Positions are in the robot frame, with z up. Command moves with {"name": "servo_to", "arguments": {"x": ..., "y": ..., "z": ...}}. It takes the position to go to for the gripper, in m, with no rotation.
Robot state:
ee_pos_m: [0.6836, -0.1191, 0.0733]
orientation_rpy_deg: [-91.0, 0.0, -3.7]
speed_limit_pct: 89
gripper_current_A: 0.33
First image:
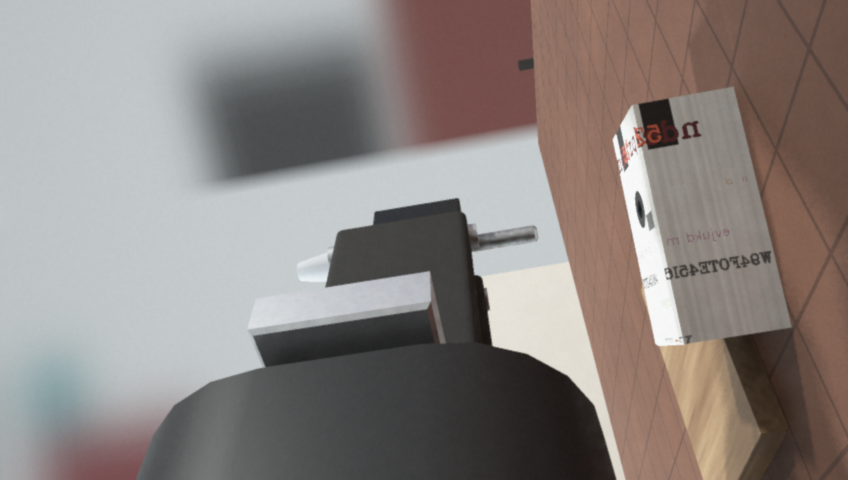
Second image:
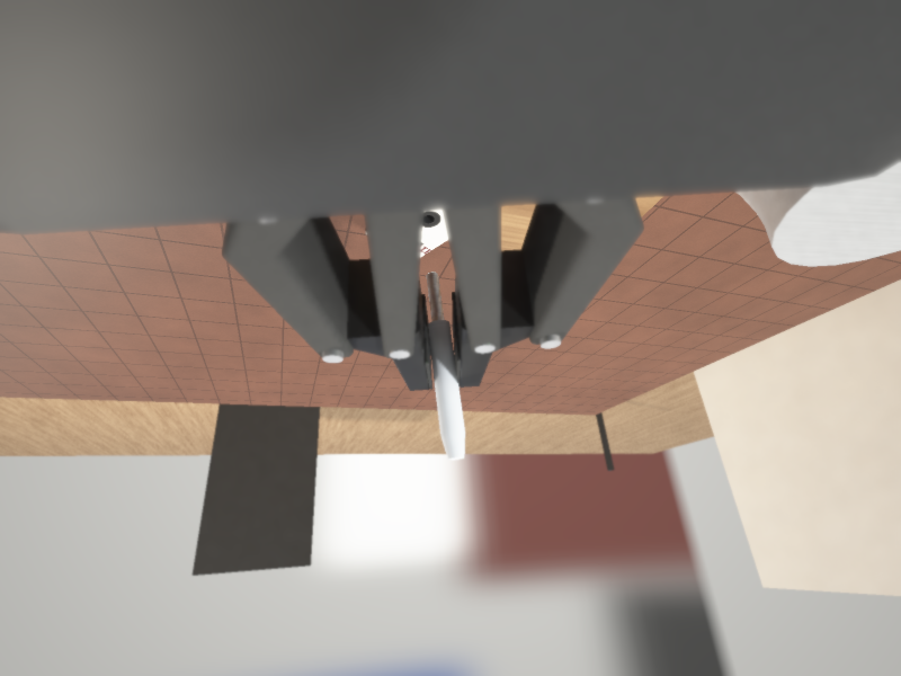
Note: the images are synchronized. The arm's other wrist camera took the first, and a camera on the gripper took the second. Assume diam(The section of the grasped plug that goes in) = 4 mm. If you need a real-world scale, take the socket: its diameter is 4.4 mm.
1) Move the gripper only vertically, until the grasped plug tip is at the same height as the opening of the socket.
{"name": "servo_to", "arguments": {"x": 0.6836, "y": -0.1191, "z": 0.0485}}
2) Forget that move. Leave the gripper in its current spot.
{"name": "servo_to", "arguments": {"x": 0.6836, "y": -0.1191, "z": 0.0733}}
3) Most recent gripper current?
0.33 A
